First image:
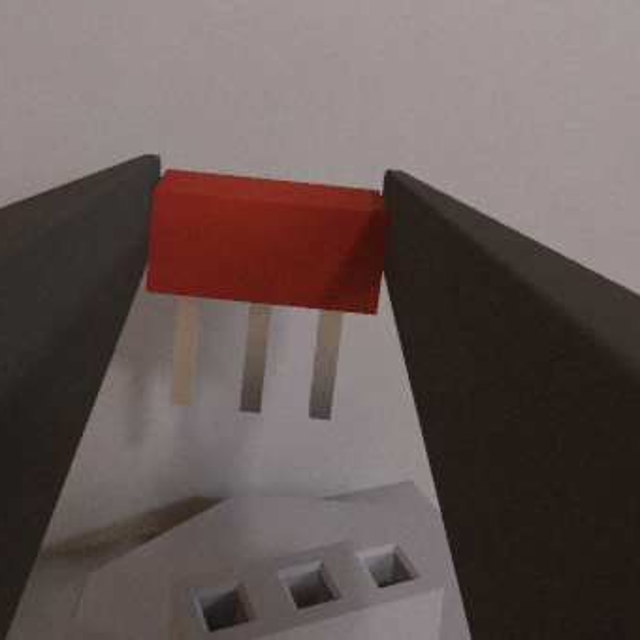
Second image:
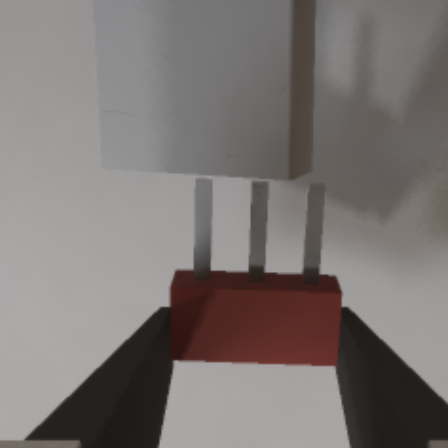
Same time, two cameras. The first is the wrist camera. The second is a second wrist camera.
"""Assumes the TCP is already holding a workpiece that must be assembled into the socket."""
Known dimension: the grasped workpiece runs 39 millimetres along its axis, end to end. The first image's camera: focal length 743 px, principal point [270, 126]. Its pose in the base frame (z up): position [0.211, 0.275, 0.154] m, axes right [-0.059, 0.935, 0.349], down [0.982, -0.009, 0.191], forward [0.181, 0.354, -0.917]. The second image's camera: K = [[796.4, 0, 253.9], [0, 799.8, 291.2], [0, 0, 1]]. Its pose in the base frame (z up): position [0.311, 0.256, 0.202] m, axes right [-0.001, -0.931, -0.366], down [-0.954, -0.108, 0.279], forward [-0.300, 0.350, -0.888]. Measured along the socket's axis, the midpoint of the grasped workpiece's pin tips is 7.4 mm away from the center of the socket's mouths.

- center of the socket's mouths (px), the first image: [309, 584]
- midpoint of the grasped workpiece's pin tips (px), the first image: [250, 406]
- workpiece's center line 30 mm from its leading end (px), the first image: [267, 241]
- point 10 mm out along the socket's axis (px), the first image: [314, 518]
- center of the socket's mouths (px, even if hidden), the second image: [205, 169]
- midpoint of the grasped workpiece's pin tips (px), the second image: [260, 182]
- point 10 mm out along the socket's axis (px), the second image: [207, 225]
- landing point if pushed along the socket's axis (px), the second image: [260, 147]
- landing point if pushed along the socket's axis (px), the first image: [247, 444]

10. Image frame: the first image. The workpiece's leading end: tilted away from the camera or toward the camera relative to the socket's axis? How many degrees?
0°

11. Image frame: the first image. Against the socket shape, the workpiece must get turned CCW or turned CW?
CCW

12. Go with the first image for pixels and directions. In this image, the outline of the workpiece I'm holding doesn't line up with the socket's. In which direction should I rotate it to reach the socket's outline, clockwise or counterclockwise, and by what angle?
Counterclockwise, 21°.

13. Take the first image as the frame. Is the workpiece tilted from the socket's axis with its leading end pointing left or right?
left

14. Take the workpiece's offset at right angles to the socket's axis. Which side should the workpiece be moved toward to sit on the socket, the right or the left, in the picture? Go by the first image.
right

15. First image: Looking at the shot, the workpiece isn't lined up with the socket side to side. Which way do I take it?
Right

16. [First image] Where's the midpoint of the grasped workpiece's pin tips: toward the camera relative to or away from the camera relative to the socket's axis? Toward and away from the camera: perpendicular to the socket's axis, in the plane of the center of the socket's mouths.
away

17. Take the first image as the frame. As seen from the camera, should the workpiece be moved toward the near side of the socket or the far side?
near

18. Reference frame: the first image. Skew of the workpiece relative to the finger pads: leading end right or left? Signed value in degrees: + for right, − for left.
-2

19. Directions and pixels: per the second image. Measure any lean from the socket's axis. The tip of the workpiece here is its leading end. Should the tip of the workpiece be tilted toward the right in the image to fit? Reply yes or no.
no

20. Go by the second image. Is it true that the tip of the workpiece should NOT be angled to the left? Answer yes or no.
no
